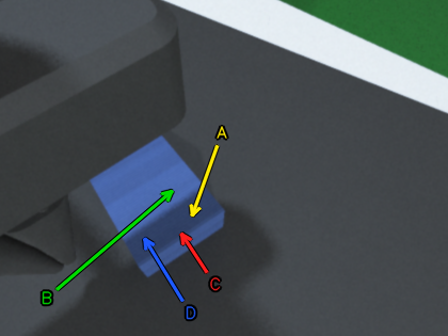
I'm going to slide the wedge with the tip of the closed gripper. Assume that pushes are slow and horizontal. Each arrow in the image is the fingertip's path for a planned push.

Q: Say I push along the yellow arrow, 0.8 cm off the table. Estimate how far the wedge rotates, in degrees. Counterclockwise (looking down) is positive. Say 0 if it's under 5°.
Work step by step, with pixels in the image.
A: The push goes from [217, 146] to [192, 215].
In the image, it goes mostly down.
The center of mass is at [156, 202].
The push's line passes right of the center of mass.
Pushing down, right of the center of mass, turns it clockwise.
Answer: -24
